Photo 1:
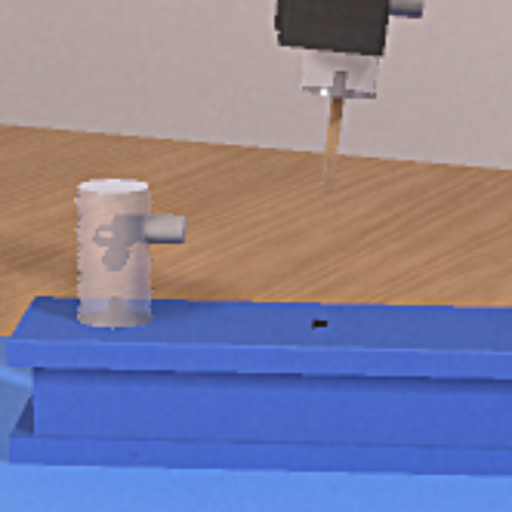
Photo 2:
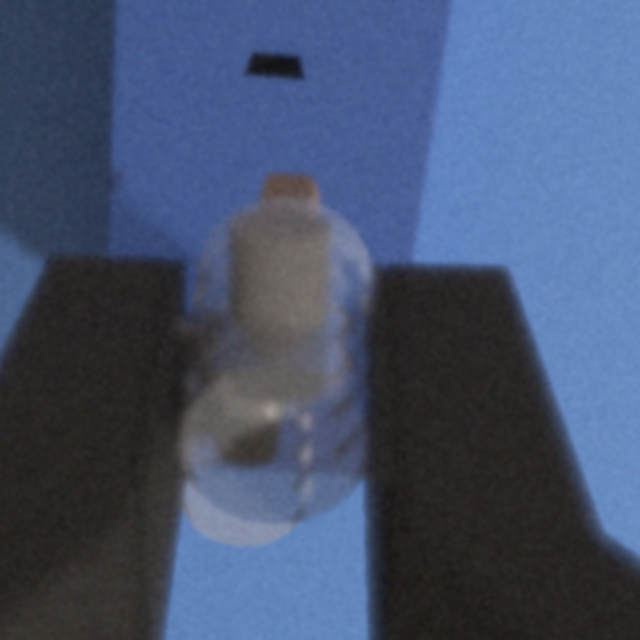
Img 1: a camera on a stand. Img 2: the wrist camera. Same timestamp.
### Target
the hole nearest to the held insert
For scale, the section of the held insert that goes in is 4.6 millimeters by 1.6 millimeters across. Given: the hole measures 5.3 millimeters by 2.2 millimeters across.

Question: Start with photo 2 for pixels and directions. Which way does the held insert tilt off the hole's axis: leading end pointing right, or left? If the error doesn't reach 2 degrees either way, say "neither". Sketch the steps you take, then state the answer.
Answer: Leading end at (289, 180)
30 mm back along its center line: (278, 391)
If it were straight, that would be at (288, 432)
The difference has a component of 11.2 px left
At about 16.61 px/mm, that's 11.2 / 16.61 = 0.7 mm
Its tail end leans asin(0.7 / 30) = 1° that way, so its leading end points right
=> neither

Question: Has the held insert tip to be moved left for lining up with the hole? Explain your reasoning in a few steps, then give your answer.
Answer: Leading end at (289, 180), hole at (275, 65)
Gap along the axis ≈ 20.6 mm
Pushed straight in, it lands at (290, 59)
Its miss has a component of 15.2 px right
Scale that way ≈ 11.5 px/mm
Offset = 15.2 / 11.5 = 1.3 mm
=> Yes

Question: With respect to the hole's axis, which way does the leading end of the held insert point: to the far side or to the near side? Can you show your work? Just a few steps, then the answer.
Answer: If it were straight, the held insert would be seen about 30° from end-on
It's seen about 25° from end-on
Its tail end leans 30 - 25 = 5° to the near side, so its leading end points to the far side
=> Far side

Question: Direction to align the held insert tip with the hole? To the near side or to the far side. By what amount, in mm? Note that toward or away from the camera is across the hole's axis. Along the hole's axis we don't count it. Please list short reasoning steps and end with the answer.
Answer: Photo 2: leading end at (289, 180), hole at (275, 65)
Photo 1: leading end at (326, 192), hole at (319, 323)
Let g be the gap along the axis, d the offset away from photo 2's camera, and s the offset to the right in photo 2
s ≈ 1.3 mm
In photo 2 it looks 8.6 mm out along the axis: 0.45 g + 0.9 d - 0.01 s = 8.6
In photo 1 it looks 19.7 mm out along the axis: 0.97 g - 0.01 d - 0.24 s = 19.7
Solving: g = 20.6 mm, d = -0.7 mm
=> 0.7 mm to the far side

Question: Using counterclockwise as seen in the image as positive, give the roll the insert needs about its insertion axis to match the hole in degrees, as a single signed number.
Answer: -4
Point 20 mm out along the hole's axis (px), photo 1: (322, 195)
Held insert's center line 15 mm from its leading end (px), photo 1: (338, 93)
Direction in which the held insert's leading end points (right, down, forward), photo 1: [-0.11, 0.95, 0.28]
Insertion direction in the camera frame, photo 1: [-0.01, 0.95, 0.31]
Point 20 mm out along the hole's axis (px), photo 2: (272, 183)
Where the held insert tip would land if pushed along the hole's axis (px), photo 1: (324, 325)

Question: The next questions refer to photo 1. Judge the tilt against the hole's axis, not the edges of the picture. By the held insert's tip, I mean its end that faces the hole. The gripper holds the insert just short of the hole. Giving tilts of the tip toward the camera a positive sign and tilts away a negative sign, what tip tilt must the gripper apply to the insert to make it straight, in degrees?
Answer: -2°

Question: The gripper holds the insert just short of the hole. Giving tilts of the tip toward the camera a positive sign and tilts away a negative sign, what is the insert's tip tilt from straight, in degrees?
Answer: +2°
